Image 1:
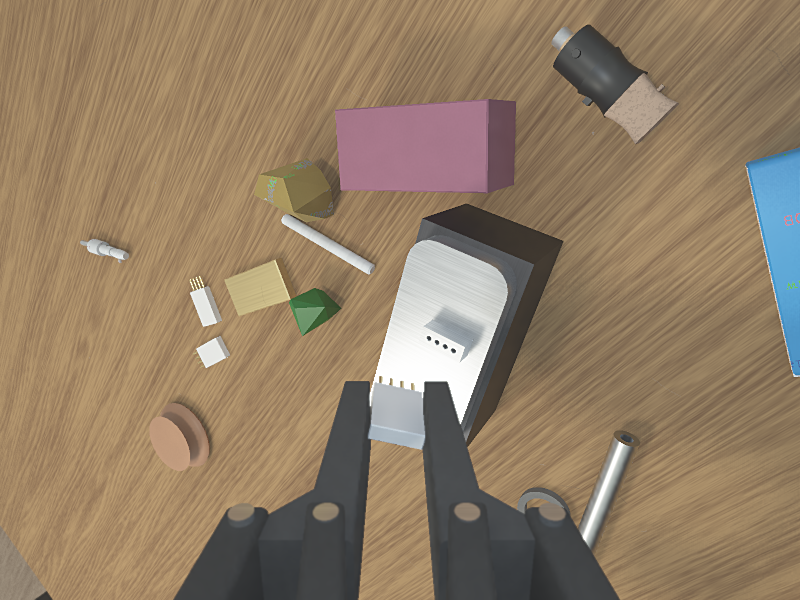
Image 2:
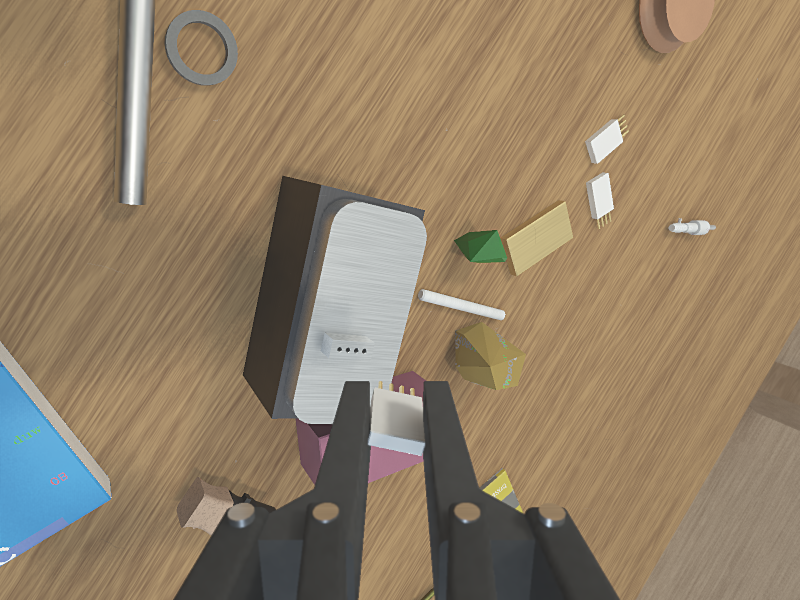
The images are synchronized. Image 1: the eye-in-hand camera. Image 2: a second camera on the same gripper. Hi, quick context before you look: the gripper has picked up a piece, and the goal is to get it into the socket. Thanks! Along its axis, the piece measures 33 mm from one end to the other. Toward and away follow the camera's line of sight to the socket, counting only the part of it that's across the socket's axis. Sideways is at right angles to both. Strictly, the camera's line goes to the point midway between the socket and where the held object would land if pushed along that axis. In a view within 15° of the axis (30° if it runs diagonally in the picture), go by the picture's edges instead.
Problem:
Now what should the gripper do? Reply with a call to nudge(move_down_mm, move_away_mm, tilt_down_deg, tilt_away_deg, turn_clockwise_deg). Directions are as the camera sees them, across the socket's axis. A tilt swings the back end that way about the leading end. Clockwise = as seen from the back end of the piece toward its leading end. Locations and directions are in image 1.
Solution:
nudge(0.0, 0.0, -21, 22, 2)

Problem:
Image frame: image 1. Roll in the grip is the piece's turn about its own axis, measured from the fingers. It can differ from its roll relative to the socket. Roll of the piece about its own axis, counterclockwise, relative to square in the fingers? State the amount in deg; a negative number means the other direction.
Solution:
-13

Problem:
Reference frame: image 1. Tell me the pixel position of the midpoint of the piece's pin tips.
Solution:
(396, 380)

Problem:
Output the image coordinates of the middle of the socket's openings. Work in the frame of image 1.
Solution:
(441, 344)

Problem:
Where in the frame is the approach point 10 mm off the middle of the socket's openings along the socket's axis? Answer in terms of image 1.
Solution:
(429, 354)

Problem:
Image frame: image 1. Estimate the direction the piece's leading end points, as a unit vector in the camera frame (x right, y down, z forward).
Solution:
[0.00, -0.31, 0.95]

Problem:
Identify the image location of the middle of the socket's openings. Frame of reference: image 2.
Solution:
(352, 350)

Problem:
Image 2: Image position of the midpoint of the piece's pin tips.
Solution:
(396, 386)

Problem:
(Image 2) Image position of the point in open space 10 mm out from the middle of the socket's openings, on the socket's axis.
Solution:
(364, 360)

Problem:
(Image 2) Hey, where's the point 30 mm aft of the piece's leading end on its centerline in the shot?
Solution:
(396, 438)

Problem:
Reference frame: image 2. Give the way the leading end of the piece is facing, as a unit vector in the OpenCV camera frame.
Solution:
[0.00, -0.31, 0.95]

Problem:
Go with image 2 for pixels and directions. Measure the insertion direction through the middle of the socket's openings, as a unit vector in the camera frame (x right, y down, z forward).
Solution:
[-0.50, -0.26, 0.83]

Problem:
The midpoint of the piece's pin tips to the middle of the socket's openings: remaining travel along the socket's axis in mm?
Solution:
33.4 mm

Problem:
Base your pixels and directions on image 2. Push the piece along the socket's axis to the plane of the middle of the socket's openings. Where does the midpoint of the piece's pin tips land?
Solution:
(352, 350)

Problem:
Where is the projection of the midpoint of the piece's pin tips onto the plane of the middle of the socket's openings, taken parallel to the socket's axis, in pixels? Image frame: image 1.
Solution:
(441, 344)
